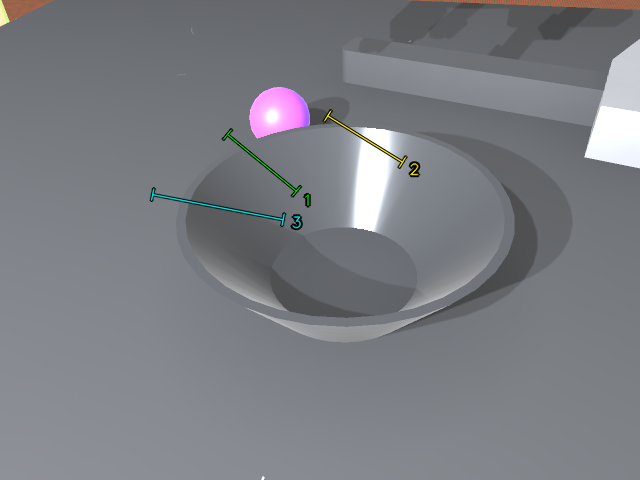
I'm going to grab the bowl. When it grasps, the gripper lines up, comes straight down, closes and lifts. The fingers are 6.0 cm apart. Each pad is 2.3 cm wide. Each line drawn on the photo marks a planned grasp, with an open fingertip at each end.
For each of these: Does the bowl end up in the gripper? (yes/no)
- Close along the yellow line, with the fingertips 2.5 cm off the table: no
